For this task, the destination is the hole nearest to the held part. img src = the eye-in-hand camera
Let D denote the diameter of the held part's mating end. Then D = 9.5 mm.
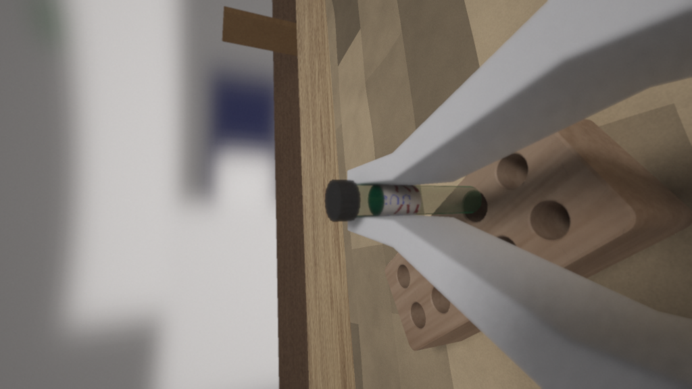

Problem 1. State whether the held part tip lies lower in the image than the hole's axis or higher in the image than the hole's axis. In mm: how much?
2.5 mm higher
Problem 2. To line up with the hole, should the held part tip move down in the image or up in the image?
down
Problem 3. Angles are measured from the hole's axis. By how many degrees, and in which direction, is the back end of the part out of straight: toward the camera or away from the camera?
2°, toward the camera
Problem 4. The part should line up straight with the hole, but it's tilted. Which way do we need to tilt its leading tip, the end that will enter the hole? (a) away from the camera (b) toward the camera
b
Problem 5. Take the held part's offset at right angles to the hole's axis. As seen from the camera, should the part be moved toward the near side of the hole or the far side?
far
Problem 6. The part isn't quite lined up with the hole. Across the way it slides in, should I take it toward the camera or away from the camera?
away
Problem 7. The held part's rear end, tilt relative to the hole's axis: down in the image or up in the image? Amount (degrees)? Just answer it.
1° down
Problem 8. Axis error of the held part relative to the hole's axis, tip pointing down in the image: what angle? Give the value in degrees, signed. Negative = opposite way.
-1
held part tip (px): (471, 199)
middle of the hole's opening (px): (473, 206)
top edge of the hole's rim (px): (473, 191)
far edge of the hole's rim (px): (462, 206)
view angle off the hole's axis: 44°
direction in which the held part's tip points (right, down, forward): [0.91, 0.01, 0.42]
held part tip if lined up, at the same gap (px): (469, 206)
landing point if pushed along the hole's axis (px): (476, 199)
